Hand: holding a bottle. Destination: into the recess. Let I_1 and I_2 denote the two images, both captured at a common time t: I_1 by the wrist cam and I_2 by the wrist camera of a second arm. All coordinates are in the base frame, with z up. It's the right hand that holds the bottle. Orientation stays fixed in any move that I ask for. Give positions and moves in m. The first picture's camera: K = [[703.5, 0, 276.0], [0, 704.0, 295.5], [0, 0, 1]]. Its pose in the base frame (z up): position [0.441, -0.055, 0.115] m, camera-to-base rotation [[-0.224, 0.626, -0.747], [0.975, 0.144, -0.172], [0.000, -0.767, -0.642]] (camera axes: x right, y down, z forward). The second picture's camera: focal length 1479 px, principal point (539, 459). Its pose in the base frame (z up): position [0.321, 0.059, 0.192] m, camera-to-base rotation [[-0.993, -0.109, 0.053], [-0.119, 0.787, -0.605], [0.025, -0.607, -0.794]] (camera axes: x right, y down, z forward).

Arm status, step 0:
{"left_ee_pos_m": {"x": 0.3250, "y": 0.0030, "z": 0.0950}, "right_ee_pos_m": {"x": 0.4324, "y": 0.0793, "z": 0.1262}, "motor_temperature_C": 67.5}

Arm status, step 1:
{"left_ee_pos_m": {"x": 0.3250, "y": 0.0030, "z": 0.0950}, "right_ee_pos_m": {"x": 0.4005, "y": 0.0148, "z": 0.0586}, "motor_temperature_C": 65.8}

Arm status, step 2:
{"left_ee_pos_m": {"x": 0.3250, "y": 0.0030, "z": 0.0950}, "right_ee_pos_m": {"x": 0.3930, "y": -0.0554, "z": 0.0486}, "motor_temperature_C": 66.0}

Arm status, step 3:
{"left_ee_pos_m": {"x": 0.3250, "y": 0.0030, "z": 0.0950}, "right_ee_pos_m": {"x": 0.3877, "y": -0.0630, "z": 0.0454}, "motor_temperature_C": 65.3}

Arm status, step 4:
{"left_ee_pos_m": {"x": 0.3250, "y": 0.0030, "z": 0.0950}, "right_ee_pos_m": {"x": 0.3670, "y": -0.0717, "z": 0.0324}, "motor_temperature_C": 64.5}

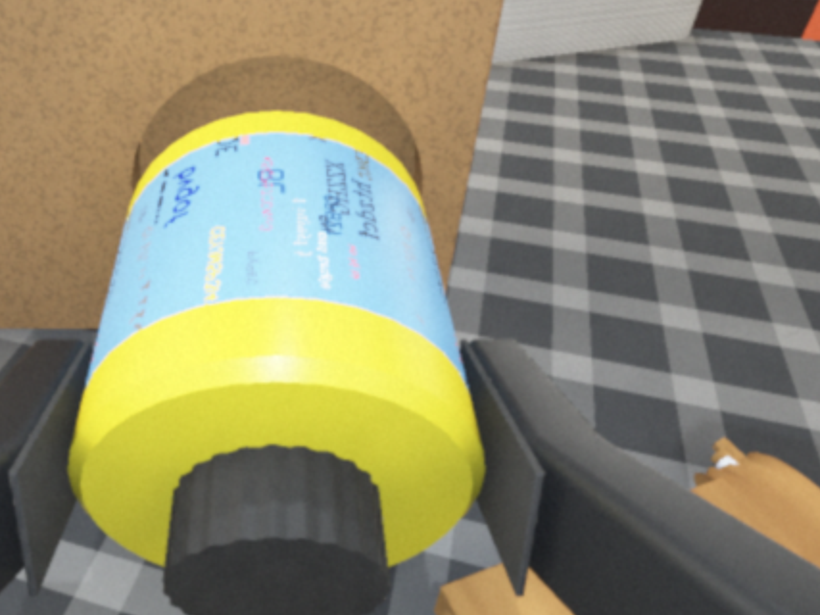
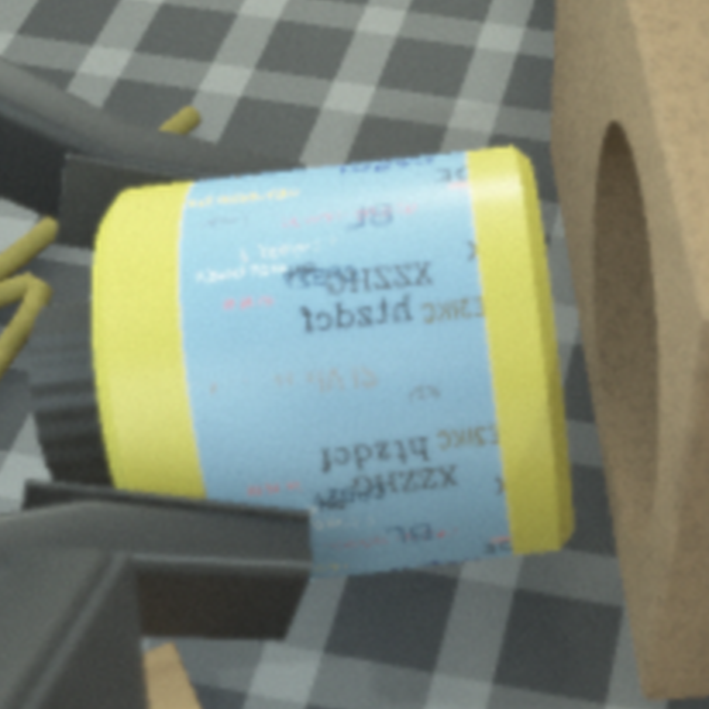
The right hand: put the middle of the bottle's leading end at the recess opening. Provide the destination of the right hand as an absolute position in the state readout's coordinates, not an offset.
{"x": 0.3571, "y": -0.0738, "z": 0.0348}
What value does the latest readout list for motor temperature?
64.5 C
